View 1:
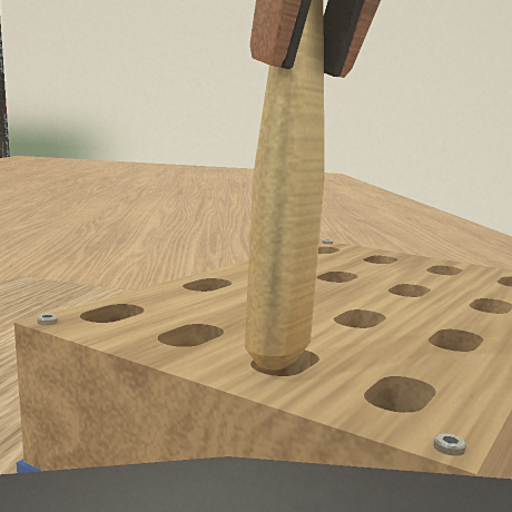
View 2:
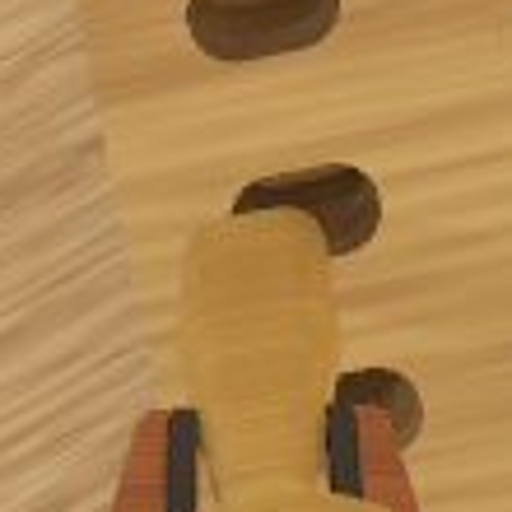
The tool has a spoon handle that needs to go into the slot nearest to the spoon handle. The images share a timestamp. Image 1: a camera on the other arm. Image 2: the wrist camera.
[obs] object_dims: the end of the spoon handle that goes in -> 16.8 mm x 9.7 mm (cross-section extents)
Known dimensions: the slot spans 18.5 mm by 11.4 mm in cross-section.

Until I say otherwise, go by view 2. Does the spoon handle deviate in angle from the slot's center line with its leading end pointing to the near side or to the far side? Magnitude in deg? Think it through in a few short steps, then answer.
If it were straight, the spoon handle would be seen about 18° from end-on
It's seen about 16° from end-on
Its rear end leans 18 - 16 = 2° to the near side, so its leading end points to the far side
So: far side, 2 degrees
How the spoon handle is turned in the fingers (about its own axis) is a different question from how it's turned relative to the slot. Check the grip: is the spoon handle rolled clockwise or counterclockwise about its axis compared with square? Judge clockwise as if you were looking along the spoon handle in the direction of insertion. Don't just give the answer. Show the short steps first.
Across its leading end, its midline runs from (213, 251) to (295, 236)
Square in the fingers, that would run from (212, 245) to (296, 242)
So it's rolled about 9° counterclockwise
So: counterclockwise
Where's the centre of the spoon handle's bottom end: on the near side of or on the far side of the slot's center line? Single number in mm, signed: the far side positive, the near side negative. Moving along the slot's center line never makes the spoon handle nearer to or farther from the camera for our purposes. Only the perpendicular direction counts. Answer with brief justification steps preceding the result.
View 2: leading end at (254, 243), slot at (305, 215)
View 1: leading end at (277, 361), slot at (285, 361)
Let g be the gap along the axis, d the offset away from view 2's camera, and s the offset to the right in view 2
s ≈ -6.4 mm
In view 2 it looks 2.5 mm out along the axis: 0.29 g + 0.96 d + 0.04 s = 2.5
In view 1 it looks -0.3 mm out along the axis: 0.93 g - 0.2 d + 0.3 s = -0.3
Solving: g = 2.2 mm, d = 2.2 mm
So: 2.2
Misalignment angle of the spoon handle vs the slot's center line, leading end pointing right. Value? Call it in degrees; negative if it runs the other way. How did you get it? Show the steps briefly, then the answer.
Leading end at (254, 243)
50 mm back along its center line: (261, 400)
If it were straight, that would be at (260, 412)
The difference has a component of 1.8 px right
At about 10.77 px/mm, that's 1.8 / 10.77 = 0.2 mm
Its rear end leans asin(0.2 / 50) = 0° that way
So: 0
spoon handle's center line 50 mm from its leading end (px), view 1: (294, 99)
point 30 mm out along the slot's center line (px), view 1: (298, 220)
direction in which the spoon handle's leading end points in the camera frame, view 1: [-0.04, 0.95, 0.32]
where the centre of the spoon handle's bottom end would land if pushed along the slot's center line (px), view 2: (254, 238)
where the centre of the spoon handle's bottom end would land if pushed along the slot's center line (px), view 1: (276, 371)
